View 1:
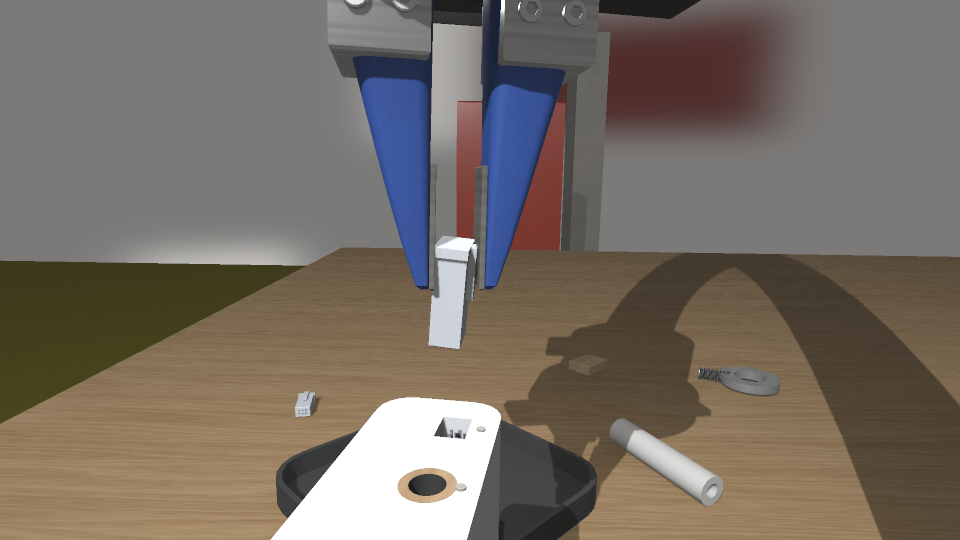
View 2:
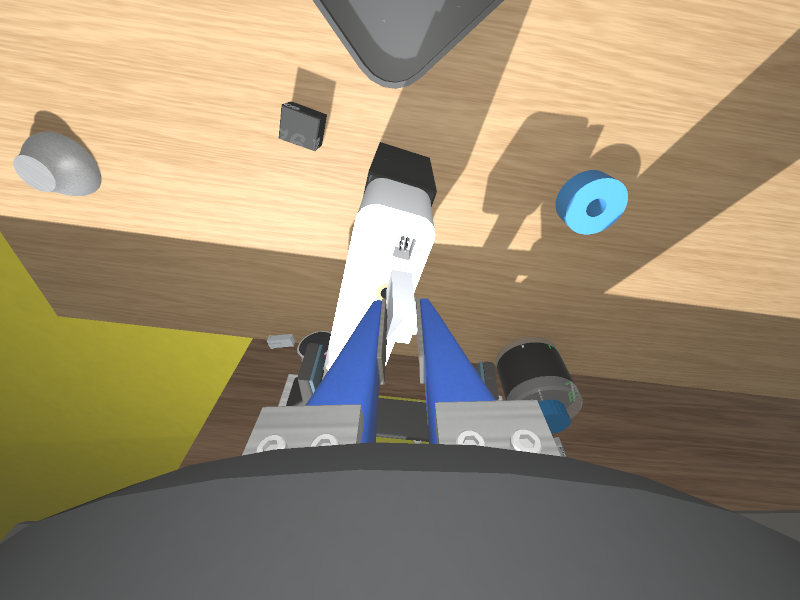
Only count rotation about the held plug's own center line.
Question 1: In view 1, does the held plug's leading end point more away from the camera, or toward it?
away
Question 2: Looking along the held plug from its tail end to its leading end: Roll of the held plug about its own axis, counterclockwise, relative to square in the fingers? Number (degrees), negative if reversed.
-15.7
